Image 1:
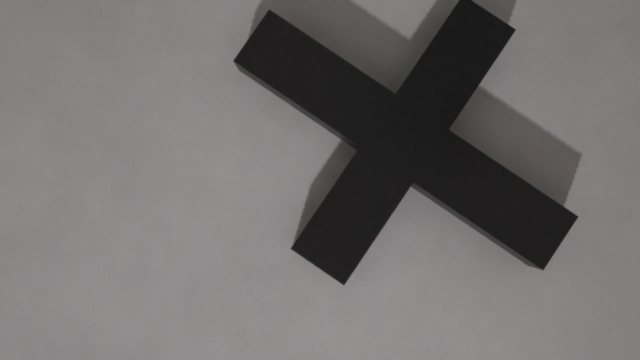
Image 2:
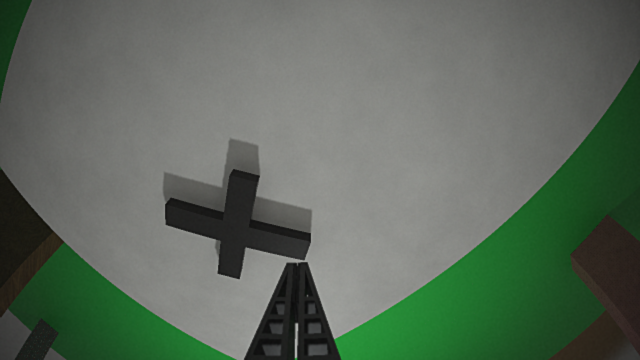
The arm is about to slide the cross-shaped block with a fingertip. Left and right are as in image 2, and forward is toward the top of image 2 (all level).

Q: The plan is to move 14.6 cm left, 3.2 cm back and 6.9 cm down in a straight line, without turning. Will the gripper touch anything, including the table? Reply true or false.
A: false
